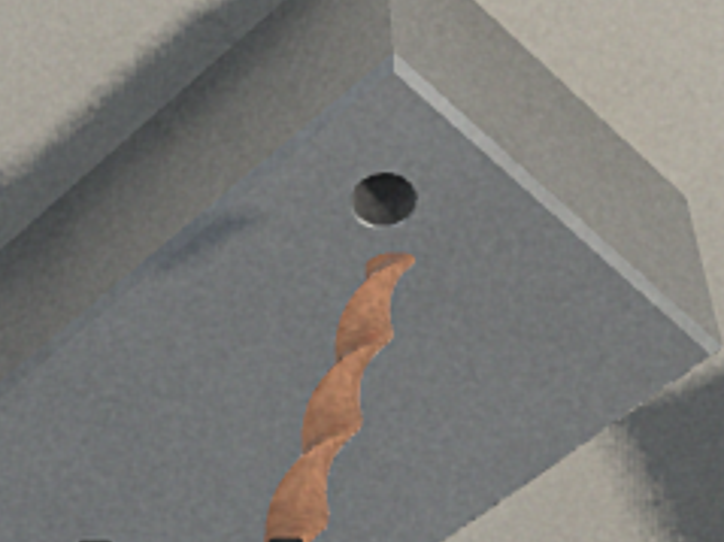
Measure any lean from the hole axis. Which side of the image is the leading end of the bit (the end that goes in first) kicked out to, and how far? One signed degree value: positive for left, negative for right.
-14°
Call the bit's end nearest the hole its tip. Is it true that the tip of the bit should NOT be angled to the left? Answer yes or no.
no
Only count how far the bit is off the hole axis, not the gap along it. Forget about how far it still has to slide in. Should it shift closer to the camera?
No
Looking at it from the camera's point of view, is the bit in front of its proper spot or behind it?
front
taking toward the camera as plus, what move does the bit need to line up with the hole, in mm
-4 mm
